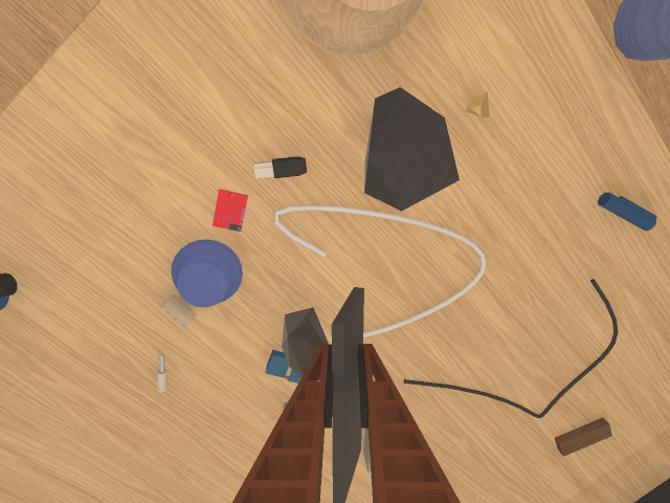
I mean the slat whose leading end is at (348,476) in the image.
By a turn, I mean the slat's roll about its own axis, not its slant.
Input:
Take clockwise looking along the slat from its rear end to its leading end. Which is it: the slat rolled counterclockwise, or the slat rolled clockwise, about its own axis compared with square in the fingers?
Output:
clockwise

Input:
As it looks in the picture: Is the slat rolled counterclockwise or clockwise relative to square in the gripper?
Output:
clockwise

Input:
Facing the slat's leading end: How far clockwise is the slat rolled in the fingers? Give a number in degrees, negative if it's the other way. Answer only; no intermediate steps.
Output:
-15
